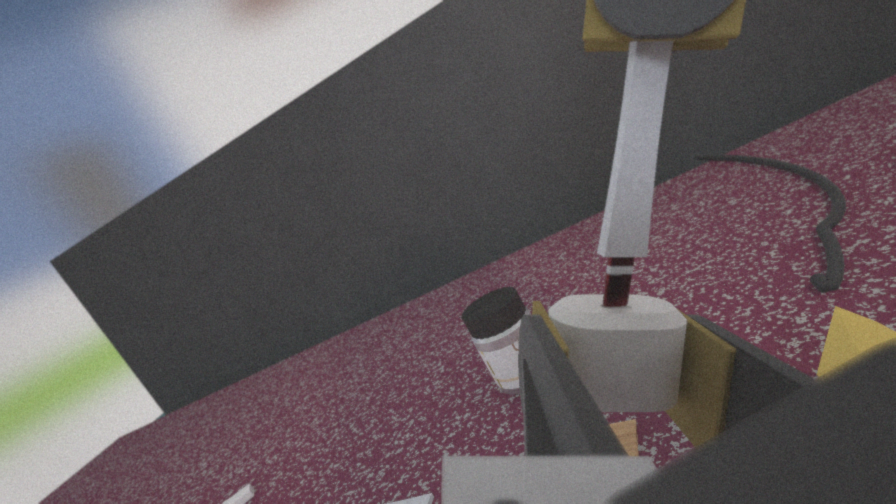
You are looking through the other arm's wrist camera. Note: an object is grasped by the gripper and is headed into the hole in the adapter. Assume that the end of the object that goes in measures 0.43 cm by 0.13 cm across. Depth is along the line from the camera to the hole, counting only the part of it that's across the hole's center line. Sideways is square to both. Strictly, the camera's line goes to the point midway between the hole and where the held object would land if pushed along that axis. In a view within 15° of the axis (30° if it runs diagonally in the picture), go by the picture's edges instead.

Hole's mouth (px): [616, 306]
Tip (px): [614, 305]
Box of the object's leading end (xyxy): [603, 304, 626, 307]
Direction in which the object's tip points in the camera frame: [-0.03, 0.97, 0.26]

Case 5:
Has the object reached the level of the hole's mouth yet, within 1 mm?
Yes
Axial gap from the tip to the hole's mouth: 0.5 mm
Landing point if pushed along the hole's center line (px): [614, 308]

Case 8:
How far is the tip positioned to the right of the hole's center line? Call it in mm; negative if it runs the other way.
-0.3

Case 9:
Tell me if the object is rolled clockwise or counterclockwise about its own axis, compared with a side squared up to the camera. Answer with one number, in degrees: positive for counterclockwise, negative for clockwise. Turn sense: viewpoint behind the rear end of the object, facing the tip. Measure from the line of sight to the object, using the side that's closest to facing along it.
31.1

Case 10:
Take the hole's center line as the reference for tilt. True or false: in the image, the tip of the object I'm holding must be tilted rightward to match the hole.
True

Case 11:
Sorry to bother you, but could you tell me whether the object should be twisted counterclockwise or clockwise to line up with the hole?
Clockwise
